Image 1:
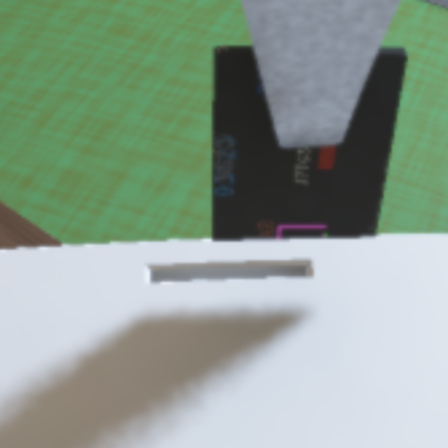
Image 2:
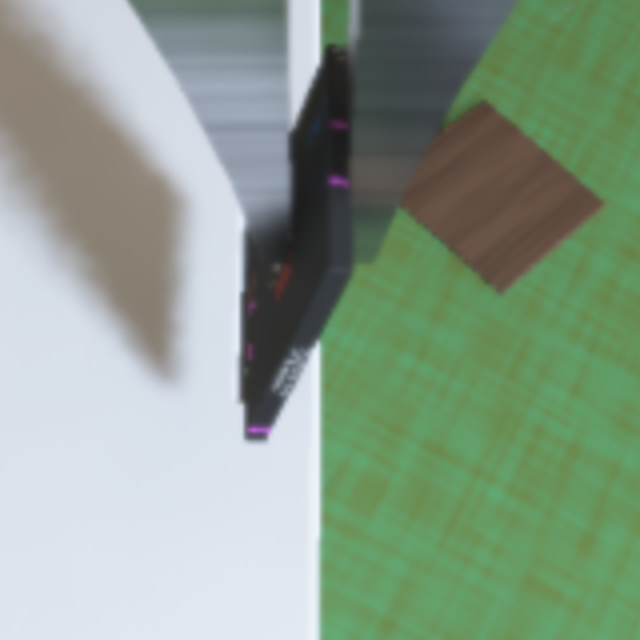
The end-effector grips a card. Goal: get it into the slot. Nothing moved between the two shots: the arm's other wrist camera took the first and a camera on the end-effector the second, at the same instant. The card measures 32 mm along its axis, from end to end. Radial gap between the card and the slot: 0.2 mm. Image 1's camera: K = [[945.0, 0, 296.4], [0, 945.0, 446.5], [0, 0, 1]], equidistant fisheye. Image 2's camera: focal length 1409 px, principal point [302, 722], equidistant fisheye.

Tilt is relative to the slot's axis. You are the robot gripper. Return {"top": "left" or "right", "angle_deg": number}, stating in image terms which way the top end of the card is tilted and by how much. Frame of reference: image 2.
{"top": "right", "angle_deg": 4}
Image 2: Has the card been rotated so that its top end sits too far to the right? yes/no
yes
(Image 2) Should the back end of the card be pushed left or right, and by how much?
Left, 4°
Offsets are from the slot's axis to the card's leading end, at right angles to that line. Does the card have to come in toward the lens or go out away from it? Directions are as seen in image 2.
out
